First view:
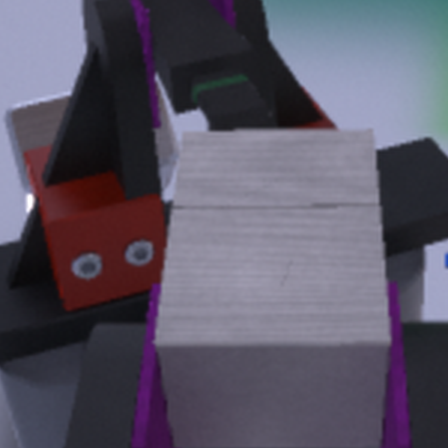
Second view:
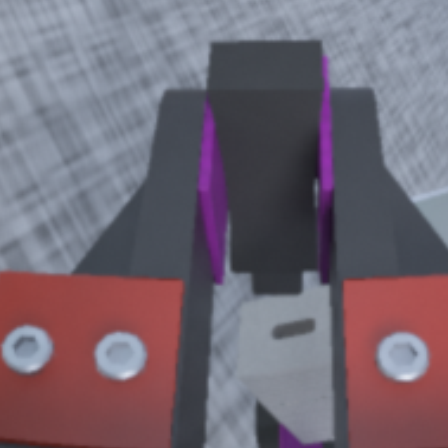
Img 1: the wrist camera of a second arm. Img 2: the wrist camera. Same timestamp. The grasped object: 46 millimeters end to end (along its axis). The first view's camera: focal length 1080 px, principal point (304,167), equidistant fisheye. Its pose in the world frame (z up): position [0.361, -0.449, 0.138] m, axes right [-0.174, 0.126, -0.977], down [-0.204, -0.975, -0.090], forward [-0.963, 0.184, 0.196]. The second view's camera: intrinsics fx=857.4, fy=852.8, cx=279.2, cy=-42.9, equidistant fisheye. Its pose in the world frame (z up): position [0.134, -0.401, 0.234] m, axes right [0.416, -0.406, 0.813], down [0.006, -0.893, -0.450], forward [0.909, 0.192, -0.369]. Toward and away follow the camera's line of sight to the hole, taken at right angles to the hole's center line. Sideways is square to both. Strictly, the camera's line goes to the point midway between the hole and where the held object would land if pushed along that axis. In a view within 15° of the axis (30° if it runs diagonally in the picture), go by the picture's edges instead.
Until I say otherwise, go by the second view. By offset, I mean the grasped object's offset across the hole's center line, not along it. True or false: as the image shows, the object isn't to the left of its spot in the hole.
True
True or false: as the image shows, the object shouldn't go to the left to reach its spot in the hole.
False
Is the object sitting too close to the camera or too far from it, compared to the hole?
Too close
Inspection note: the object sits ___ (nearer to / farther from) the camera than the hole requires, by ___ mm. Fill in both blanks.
Nearer to, 6.3 mm
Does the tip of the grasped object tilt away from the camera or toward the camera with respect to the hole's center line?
away
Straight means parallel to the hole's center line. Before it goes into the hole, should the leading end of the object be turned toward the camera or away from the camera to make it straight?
toward
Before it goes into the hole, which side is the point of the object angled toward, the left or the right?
It's angled toward the left.
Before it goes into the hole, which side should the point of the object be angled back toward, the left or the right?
It should be angled back toward the right.
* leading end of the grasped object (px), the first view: (242,120)
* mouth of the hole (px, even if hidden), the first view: (279,185)
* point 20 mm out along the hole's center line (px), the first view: (282,77)
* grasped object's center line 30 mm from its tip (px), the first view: (173,22)
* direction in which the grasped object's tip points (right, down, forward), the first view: [0.37, 0.50, -0.78]
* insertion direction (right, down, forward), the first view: [0.00, 0.63, -0.77]
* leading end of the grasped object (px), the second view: (277,288)
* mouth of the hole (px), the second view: (293,329)
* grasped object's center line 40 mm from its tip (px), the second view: (267,104)
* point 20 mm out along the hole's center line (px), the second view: (240,261)
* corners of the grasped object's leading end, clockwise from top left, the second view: (251,280), (303,280), (303,296), (251,296)
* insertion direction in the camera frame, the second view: [0.39, 0.78, 0.49]
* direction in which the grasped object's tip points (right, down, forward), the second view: [0.02, 0.78, 0.63]
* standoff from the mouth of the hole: 17.5 mm
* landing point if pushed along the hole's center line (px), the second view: (322,346)
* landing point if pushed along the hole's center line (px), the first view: (235,217)
